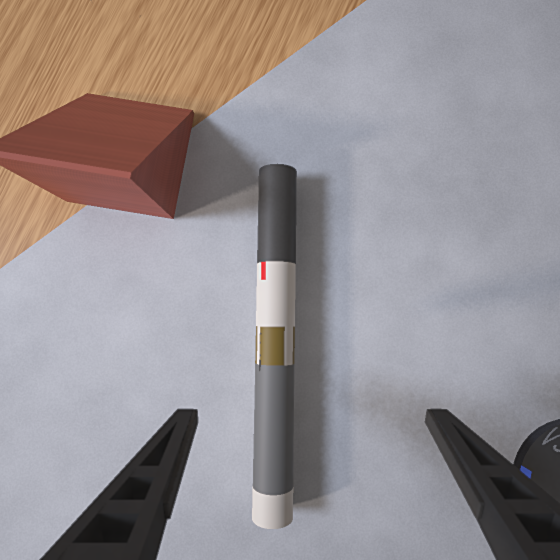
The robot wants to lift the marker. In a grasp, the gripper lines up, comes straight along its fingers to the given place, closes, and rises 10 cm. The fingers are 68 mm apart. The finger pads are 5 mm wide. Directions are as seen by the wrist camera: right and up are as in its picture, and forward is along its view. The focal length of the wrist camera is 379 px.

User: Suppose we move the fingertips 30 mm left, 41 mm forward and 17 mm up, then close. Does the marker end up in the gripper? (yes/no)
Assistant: yes
